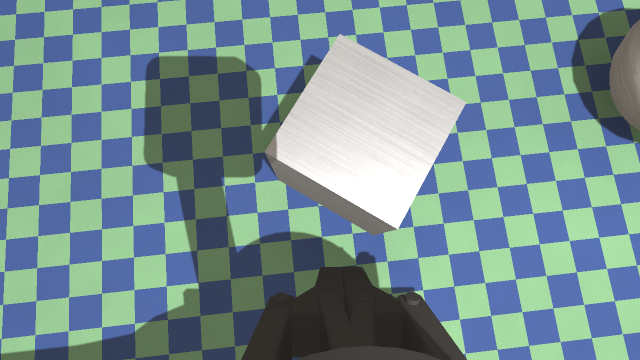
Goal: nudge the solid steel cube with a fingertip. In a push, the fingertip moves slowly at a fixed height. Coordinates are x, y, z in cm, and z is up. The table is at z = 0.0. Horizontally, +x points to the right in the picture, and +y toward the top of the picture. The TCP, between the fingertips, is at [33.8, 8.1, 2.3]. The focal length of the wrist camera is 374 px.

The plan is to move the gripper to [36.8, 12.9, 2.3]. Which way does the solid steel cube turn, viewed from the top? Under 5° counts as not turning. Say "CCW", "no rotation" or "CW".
CCW

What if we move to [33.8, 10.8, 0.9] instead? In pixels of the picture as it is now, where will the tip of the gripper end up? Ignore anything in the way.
[338, 216]
